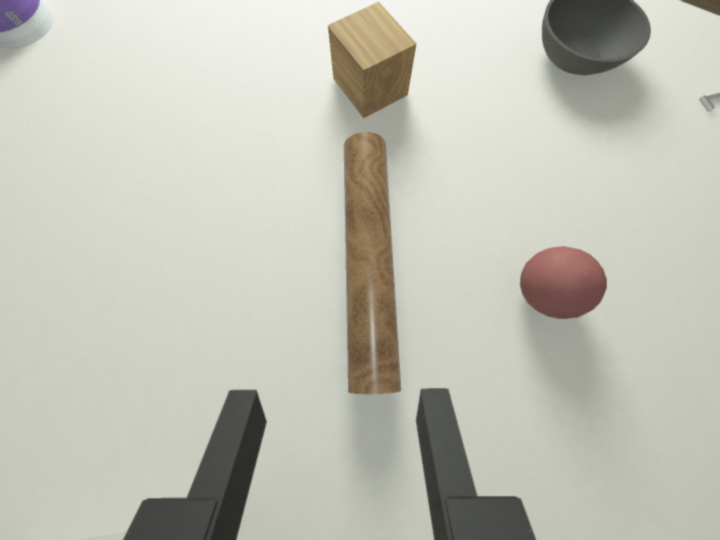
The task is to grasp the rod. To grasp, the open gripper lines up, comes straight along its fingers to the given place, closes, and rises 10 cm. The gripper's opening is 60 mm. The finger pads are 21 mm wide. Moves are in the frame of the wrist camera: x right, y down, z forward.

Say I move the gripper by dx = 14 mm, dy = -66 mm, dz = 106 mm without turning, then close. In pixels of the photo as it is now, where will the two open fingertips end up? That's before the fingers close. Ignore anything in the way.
(327, 251) and (409, 250)

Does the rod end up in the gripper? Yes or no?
Yes

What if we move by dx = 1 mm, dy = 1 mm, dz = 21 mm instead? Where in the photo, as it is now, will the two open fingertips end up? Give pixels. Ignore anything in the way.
(278, 386) and (410, 385)

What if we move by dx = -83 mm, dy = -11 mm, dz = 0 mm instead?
(47, 375) and (201, 374)

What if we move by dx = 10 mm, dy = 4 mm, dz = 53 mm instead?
(310, 371) and (418, 370)

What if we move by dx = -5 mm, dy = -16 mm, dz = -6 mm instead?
(244, 368) and (408, 367)

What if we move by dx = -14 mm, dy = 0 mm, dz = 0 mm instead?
(227, 404) and (381, 403)

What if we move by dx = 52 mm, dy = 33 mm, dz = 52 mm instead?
(386, 424) and (494, 423)

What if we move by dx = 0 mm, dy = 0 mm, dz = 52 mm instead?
(292, 364) and (400, 363)
